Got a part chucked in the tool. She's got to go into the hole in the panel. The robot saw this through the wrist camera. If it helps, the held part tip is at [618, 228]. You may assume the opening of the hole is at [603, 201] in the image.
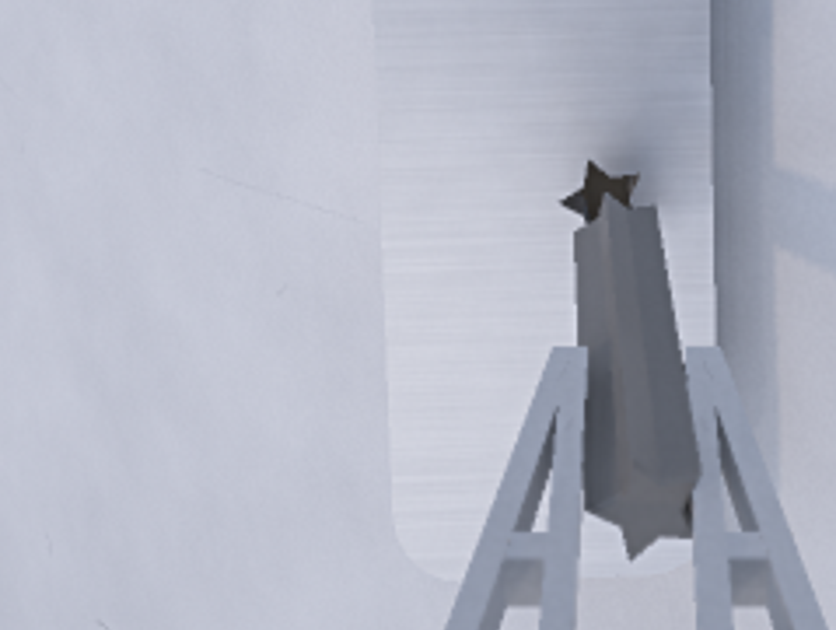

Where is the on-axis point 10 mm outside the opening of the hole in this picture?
[604, 230]
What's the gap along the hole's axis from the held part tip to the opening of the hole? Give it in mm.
5.2 mm
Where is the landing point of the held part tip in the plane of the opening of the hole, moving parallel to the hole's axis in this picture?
[618, 213]
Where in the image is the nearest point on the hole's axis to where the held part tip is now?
[604, 216]
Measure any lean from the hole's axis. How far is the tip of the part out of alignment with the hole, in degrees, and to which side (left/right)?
2 degrees, left
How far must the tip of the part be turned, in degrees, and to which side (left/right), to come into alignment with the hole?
2 degrees, right
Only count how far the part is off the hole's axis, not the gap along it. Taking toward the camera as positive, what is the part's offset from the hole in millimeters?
-1.8 mm
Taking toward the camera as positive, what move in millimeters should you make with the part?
1.8 mm
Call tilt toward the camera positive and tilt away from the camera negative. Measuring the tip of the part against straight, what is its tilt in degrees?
+7°
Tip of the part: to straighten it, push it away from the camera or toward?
Away
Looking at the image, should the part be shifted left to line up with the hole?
Yes
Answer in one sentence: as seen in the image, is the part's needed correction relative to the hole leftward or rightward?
Its needed correction is leftward.
